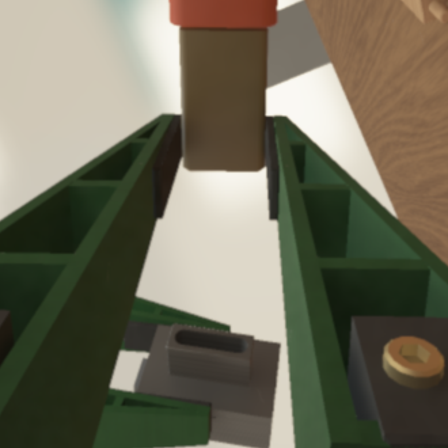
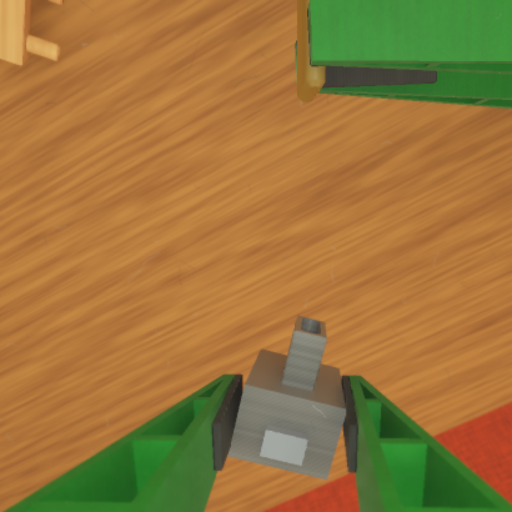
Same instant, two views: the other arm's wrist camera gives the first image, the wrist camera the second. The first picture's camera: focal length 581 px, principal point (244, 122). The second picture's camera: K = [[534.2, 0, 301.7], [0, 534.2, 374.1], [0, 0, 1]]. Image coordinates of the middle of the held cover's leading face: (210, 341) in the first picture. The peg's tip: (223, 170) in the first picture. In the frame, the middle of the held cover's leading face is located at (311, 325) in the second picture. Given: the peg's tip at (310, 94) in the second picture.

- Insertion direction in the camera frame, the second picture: [0.00, -0.95, -0.30]
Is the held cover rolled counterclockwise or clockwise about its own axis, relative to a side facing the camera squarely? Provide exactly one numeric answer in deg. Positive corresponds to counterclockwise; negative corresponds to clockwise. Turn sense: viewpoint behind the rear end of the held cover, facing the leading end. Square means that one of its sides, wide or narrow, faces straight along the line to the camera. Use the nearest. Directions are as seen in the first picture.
12.4
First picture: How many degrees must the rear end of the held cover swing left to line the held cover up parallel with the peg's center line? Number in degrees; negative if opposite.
0.0
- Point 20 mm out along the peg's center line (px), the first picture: (224, 227)
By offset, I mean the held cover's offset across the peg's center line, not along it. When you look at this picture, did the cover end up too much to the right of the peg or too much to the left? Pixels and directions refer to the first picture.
left
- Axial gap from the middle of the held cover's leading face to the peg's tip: 64.4 mm
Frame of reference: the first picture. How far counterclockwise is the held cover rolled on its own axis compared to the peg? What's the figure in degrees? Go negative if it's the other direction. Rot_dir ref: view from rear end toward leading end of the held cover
7.9
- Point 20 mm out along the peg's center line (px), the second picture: (309, 171)
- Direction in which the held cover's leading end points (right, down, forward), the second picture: [0.24, -0.94, -0.25]
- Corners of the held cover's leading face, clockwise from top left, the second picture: (297, 314), (325, 321), (327, 338), (294, 329)
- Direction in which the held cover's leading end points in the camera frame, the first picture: [0.02, -0.82, -0.58]
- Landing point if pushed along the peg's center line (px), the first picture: (208, 170)
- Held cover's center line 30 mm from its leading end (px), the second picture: (288, 415)
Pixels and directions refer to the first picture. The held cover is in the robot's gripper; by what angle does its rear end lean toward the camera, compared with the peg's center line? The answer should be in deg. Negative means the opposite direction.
-13.9
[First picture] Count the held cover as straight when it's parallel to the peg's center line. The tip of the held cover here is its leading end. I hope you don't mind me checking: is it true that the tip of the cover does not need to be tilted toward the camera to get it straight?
Yes
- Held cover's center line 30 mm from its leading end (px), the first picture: (211, 389)
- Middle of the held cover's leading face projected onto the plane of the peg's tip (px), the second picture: (313, 91)
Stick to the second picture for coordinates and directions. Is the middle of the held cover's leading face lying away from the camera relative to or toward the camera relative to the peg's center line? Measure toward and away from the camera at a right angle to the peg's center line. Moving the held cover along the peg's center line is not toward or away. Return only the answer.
Toward
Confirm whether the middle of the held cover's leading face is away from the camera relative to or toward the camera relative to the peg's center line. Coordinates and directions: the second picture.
Toward
